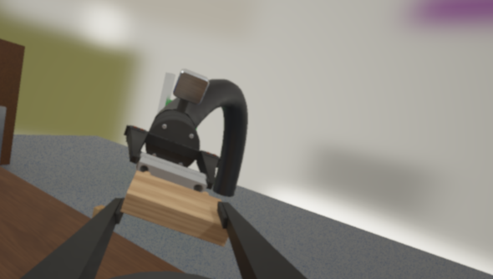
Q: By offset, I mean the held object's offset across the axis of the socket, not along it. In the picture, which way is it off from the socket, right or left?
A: right
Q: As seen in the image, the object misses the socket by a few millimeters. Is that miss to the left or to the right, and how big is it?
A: To the right, 4 mm
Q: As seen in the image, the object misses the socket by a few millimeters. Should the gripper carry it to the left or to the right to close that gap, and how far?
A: To the left, 4 mm
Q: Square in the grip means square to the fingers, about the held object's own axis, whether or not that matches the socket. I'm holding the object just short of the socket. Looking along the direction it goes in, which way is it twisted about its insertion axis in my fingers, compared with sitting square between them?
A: Clockwise
